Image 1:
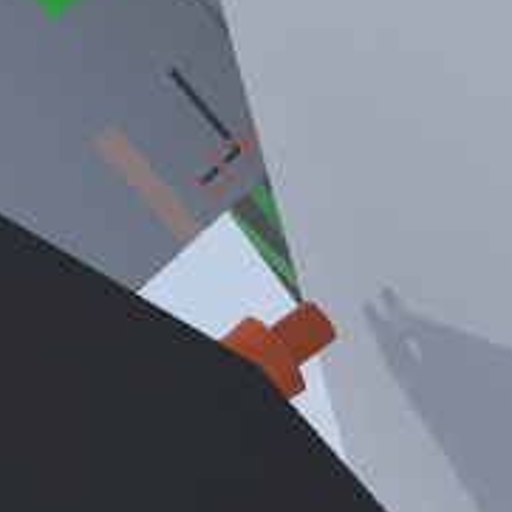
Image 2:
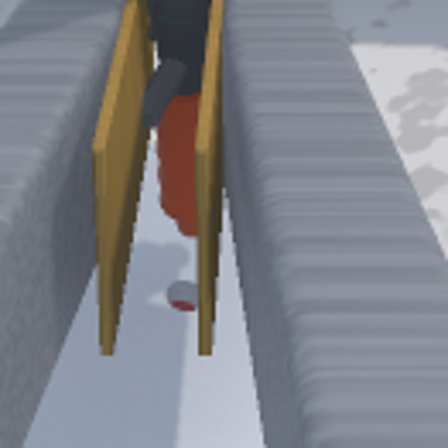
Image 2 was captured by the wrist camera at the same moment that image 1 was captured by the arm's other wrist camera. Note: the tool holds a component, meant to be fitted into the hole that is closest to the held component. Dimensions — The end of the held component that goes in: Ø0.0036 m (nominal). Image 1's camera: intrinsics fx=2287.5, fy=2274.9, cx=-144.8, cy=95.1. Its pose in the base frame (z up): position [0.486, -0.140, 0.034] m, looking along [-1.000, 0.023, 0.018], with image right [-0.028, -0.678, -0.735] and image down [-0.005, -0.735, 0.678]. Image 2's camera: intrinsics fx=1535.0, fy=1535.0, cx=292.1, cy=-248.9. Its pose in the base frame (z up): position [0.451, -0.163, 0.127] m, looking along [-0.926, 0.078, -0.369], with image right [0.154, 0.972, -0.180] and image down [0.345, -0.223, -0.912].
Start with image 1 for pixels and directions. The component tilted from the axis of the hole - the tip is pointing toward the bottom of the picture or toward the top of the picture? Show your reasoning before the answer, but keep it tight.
Tip at (320, 320)
10 mm back along its center line: (215, 397)
If it were straight, that would be at (201, 376)
The difference has a component of 25.6 px toward the bottom of the picture
At about 13.84 px/mm, that's 25.6 / 13.84 = 1.8 mm
Its rear end leans asin(1.8 / 10) = 10° that way, so its tip points toward the top of the picture
So: up
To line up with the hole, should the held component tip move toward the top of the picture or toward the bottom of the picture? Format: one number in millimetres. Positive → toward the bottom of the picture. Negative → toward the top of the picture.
1.9
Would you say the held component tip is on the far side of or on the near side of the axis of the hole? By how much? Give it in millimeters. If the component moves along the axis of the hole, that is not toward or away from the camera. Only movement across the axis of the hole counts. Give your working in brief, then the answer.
Image 1: tip at (320, 320), hole at (397, 314)
Image 2: tip at (193, 224), hole at (185, 295)
Let g be the gap along the axis, d the offset away from image 1's camera, and s the offset downward in image 1
s ≈ -1.9 mm
In image 1 it looks 5.2 mm out along the axis: 0.95 g + 0.31 d = 5.2
In image 2 it looks 7.1 mm out along the axis: 0.66 g + 0.69 d - 0.28 s = 7.1
Solving: g = 3.4 mm, d = 6.2 mm
So: far side, 6.2 mm
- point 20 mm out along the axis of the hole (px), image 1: (148, 431)
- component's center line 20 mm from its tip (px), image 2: (186, 92)
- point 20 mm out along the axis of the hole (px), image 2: (212, 153)
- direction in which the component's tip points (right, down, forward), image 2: [0.00, 0.83, 0.56]
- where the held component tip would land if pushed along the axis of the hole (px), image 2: (189, 247)
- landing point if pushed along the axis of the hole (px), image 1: (360, 301)
